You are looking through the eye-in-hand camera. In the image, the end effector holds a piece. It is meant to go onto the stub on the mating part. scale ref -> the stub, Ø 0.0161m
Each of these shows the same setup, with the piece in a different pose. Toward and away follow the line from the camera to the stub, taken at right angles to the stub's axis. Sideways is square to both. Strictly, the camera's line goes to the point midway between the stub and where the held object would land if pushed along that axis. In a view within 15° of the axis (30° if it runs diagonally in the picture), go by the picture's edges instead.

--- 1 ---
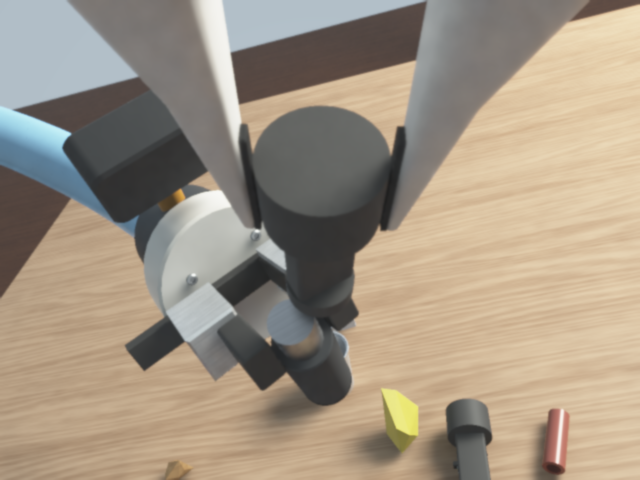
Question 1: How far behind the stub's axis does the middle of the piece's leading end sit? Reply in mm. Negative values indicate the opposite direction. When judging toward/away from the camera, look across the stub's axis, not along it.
+6
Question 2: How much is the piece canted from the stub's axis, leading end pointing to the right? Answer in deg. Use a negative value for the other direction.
-9
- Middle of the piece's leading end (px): (319, 286)

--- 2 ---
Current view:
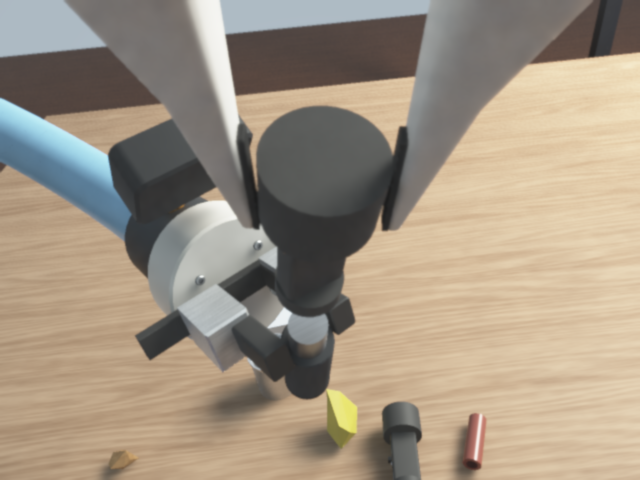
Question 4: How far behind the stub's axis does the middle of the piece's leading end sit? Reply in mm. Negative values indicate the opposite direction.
0
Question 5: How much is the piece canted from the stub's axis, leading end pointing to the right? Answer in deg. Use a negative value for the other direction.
-3
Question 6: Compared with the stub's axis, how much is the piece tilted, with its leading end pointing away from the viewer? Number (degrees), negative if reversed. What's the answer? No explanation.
0
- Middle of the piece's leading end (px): (308, 286)

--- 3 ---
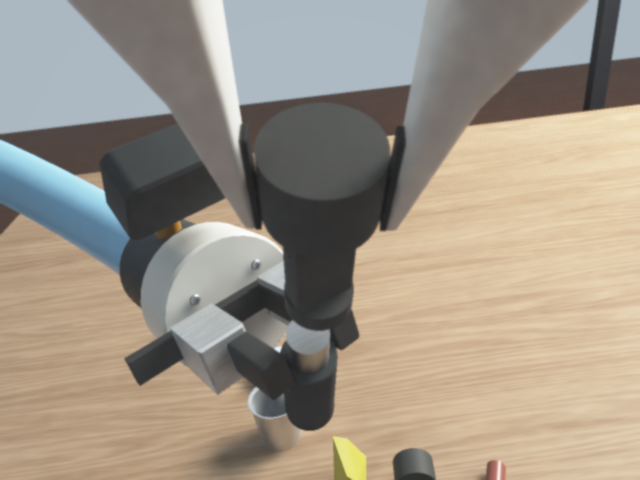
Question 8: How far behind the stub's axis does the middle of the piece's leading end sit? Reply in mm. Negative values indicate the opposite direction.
0
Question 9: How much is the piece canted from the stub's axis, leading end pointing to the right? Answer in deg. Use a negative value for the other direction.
0
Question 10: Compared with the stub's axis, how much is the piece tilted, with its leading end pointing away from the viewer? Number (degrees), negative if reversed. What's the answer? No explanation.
0
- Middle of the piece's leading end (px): (318, 300)
